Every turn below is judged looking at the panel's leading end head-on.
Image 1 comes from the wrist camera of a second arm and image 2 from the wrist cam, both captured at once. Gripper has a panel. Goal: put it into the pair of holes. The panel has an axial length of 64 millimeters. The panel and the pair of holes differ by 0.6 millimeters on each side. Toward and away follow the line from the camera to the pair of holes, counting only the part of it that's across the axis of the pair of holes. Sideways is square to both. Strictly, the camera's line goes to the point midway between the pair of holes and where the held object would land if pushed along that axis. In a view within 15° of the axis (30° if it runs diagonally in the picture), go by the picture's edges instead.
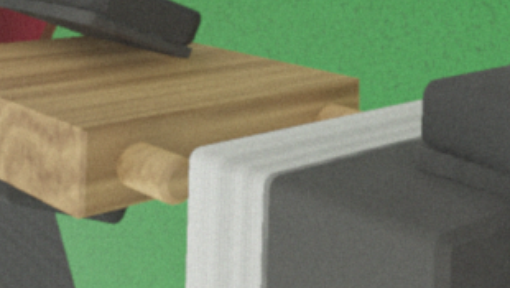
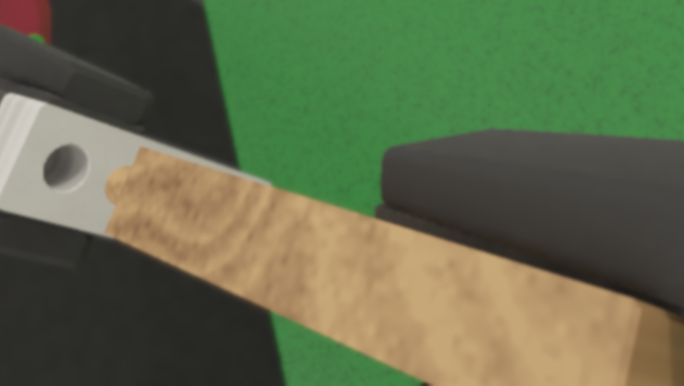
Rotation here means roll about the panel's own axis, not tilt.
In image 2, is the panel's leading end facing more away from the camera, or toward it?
Away

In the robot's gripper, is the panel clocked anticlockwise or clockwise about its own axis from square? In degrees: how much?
23 degrees anticlockwise

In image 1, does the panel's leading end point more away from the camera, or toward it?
Toward
